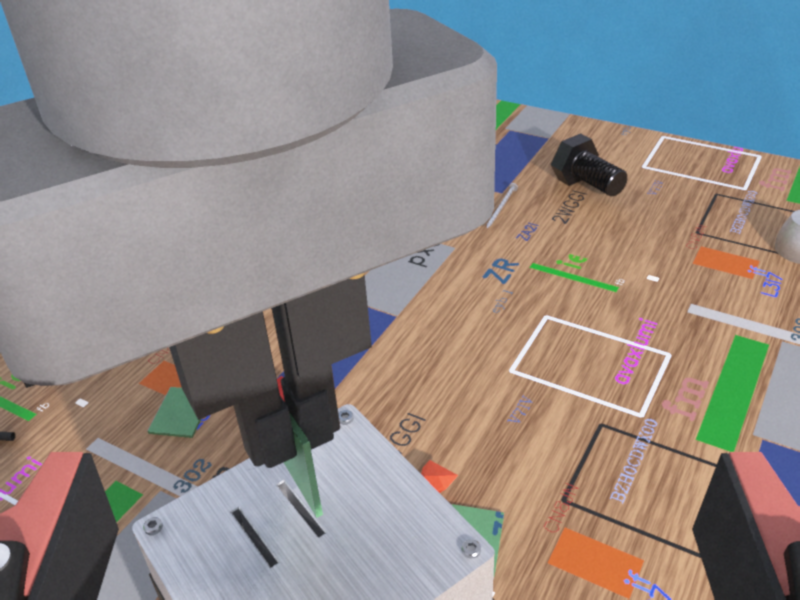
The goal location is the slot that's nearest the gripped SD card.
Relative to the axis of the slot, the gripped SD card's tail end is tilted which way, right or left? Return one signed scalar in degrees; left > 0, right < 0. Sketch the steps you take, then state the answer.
Leading end at (302, 488)
10 mm back along its center line: (298, 467)
If it were straight, that would be at (298, 467)
The difference has a component of 0.1 px left
At about 3.46 px/mm, that's 0.1 / 3.46 = 0.0 mm
Its tail end leans asin(0.0 / 10) = 0° that way
So: 0
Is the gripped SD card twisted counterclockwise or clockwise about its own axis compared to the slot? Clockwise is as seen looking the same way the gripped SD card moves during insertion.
Clockwise
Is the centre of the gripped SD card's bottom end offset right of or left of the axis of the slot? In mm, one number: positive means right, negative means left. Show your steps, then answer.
Leading end at (302, 488), slot at (300, 508)
Gap along the axis ≈ 9.0 mm
Pushed straight in, it lands at (306, 506)
Its miss has a component of 6.0 px right
Scale that way ≈ 3.3 px/mm
Offset = 6.0 / 3.3 = 1.8 mm
So: +1.8
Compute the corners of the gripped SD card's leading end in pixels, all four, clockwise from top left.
(283, 463), (289, 460), (323, 515), (316, 518)
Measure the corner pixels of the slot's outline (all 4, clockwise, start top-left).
(277, 485), (283, 481), (325, 532), (318, 536)
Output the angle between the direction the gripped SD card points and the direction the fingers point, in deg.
0
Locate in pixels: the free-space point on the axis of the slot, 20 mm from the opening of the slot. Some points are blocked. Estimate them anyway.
(291, 466)
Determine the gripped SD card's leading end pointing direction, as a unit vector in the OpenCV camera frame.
[0.05, 0.78, 0.63]
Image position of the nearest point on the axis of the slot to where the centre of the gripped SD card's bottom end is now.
(296, 489)
